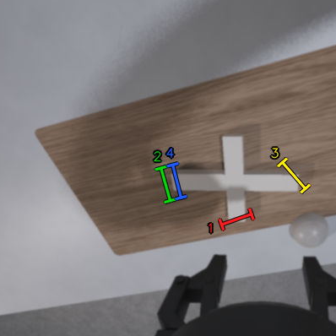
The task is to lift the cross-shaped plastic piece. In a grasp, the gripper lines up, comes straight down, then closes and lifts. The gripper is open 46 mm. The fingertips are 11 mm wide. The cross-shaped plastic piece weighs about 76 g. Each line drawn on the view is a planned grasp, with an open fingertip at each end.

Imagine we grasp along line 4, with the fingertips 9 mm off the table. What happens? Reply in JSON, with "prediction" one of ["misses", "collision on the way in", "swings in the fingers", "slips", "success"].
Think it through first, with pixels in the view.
Open fingertips: (172, 164) and (181, 197)
Way in: clear.
The fingers overlap it by 6 mm from their tips.
Width at the pads: 21 mm
Once gripped, the pads press on it head-on.
Weight: about 76 g
Center of mass: (235, 180), 75 mm horizontally from the middle of where it's gripped
The pads can hold that.
Answer: {"prediction": "success"}
